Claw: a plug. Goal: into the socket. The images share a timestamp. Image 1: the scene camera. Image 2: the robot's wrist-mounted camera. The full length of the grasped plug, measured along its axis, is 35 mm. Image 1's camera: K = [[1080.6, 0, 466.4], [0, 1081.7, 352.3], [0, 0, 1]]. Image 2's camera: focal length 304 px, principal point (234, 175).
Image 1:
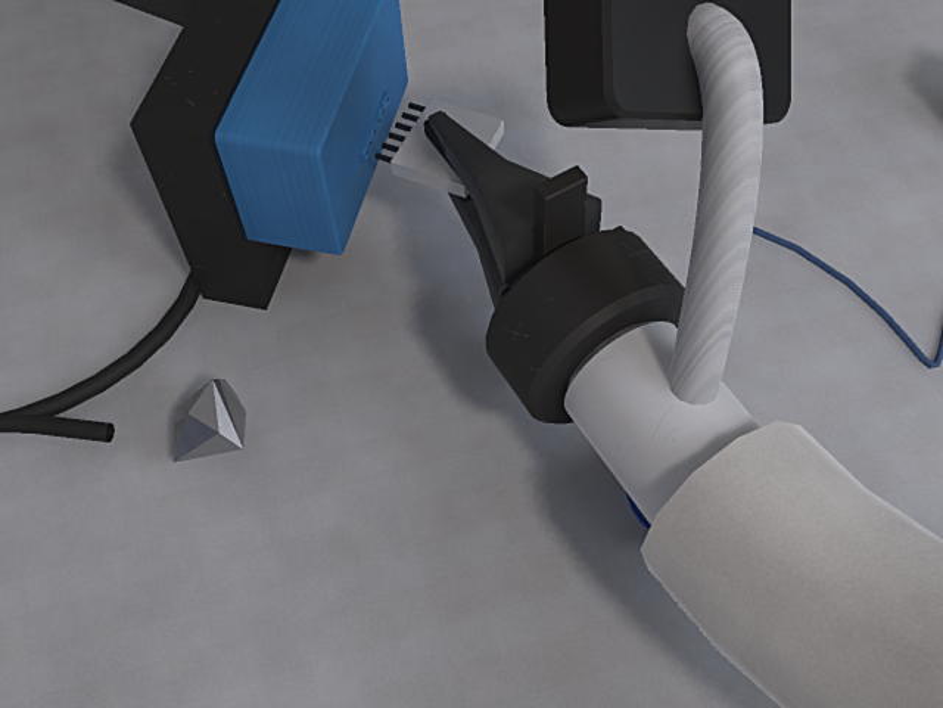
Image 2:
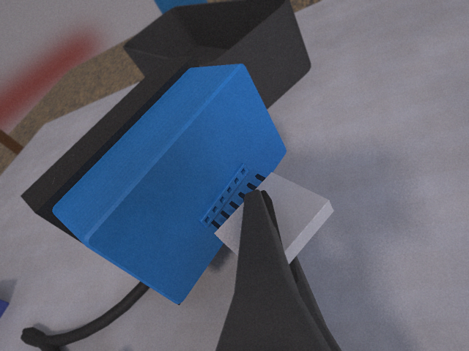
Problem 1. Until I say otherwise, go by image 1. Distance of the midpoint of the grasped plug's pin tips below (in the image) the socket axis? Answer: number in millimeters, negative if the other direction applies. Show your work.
Leading end at (392, 129), socket at (377, 127)
Gap along the axis ≈ 5.5 mm
Pushed straight in, it lands at (377, 127)
Its miss has a component of 0.4 px down in the image
Scale that way ≈ 2.96 px/mm
Offset = 0.4 / 2.96 = 0.1 mm
Answer: 0.1
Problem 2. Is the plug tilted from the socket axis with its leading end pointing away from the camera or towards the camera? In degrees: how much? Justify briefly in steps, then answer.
If it were straight, the plug would be seen about 75° from end-on
It's seen about 67° from end-on
Its rear end leans 75 - 67 = 8° towards the camera, so its leading end points away from the camera
Answer: Away, 8°
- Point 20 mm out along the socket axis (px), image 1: (433, 135)
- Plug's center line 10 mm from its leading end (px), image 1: (418, 137)
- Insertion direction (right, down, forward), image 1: [-0.97, -0.18, 0.16]
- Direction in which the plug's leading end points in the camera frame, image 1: [-0.91, -0.33, 0.26]
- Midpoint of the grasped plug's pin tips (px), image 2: (235, 198)
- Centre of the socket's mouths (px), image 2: (226, 194)
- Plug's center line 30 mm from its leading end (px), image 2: (289, 234)
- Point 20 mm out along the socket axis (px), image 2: (264, 208)
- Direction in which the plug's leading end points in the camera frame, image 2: [-0.57, -0.33, 0.75]
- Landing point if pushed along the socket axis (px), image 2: (226, 195)
